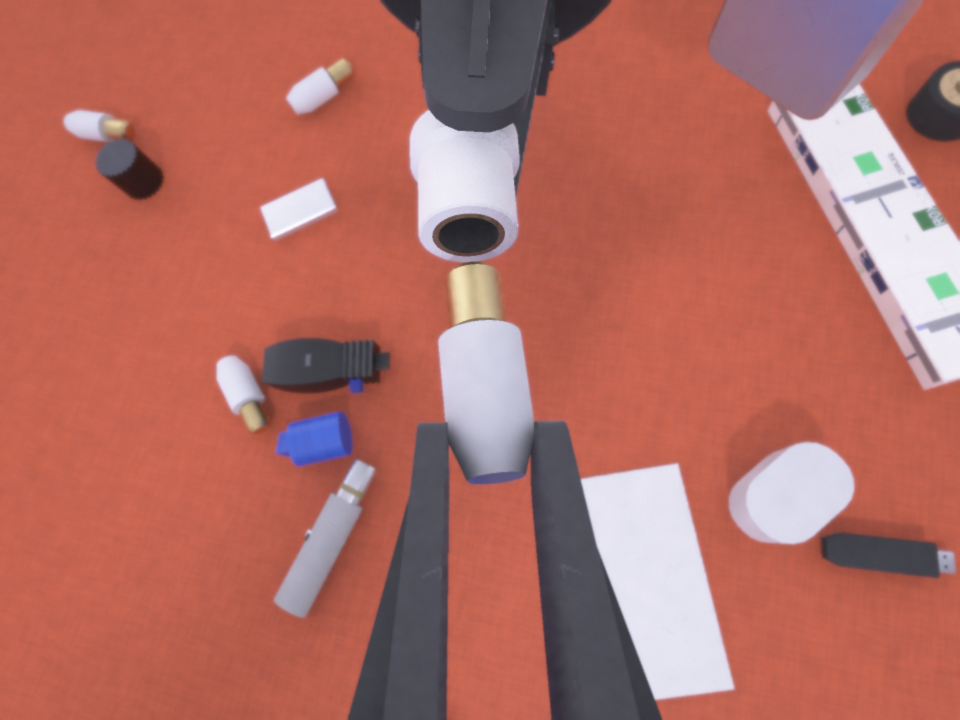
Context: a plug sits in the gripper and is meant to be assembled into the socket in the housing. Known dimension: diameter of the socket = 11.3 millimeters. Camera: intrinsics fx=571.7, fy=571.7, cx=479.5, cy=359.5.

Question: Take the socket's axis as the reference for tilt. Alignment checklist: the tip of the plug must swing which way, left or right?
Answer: right
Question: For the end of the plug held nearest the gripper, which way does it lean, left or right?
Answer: right
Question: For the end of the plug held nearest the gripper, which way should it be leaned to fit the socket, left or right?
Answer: left
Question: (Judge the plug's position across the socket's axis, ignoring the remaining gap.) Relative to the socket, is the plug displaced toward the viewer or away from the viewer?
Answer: Away from the viewer
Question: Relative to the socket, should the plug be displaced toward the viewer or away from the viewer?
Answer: Toward the viewer
